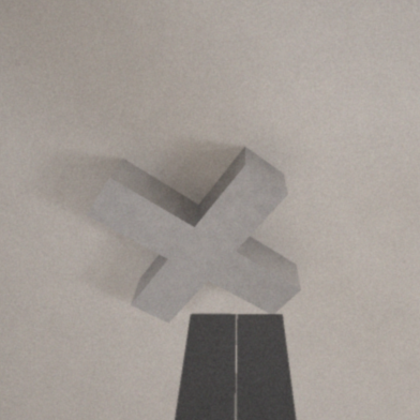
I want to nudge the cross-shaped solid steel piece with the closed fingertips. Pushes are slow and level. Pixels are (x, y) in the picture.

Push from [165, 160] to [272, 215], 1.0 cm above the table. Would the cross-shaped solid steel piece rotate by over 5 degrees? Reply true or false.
true
